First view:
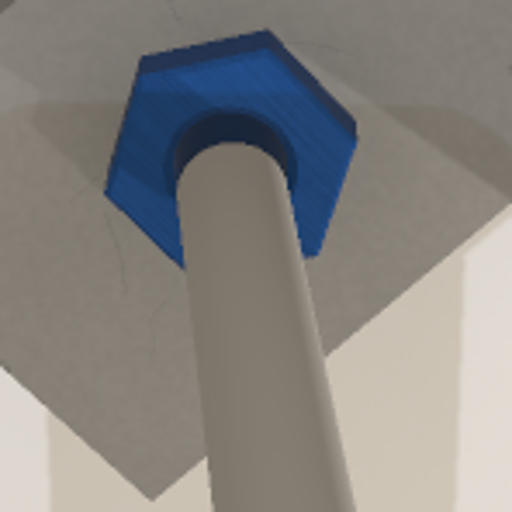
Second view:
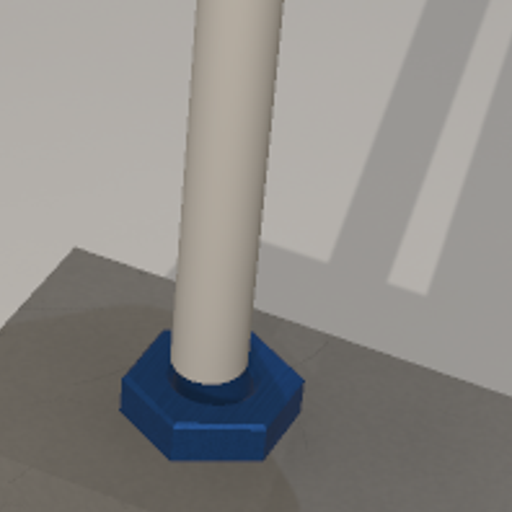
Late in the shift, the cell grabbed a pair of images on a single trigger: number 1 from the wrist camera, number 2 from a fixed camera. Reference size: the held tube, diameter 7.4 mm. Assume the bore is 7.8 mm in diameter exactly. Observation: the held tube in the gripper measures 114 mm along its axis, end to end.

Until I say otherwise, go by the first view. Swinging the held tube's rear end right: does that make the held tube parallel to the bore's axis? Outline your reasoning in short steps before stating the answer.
Tip at x=232, y=194
30 mm back along its center line: x=269, y=418
If it were straight, that would be at x=228, y=395
The difference has a component of 40.6 px right
At about 17.99 px/mm, that's 40.6 / 17.99 = 2.3 mm
Its rear end leans asin(2.3 / 30) = 4° that way, so its tip points left
Answer: no
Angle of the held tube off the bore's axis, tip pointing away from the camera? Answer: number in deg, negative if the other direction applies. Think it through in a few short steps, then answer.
If it were straight, the held tube would be seen about 22° from end-on
It's seen about 25° from end-on
Its rear end leans 25 - 22 = 3° away from the camera, so its tip points towards the camera
Answer: -3
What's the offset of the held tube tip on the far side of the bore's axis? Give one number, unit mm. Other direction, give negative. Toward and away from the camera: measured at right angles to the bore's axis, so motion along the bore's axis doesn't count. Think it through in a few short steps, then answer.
The first view: tip at x=232, y=194, bore at x=230, y=170
The second view: tip at x=209, y=357, bore at x=213, y=375
Let g be the gap along the axis, d the offset away from the first view's camera, and s the offset to the right in the first view
s ≈ 0.1 mm
In the first view it looks 1.6 mm out along the axis: 0.36 g + 0.93 d = 1.6
In the second view it looks 1.7 mm out along the axis: 0.79 g - 0.25 d - 0.56 s = 1.7
Solving: g = 2.5 mm, d = 0.8 mm
Answer: +0.8
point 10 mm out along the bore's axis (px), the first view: x=229, y=226
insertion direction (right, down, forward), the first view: [-0.07, -0.48, 0.87]
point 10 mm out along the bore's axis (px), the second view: x=222, y=292
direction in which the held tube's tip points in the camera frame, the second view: [0.00, 0.67, 0.75]
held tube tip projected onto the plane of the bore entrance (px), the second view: x=207, y=378
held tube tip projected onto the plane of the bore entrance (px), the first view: x=232, y=180
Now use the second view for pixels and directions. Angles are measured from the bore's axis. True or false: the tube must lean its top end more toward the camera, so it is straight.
False
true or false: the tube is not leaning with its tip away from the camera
false
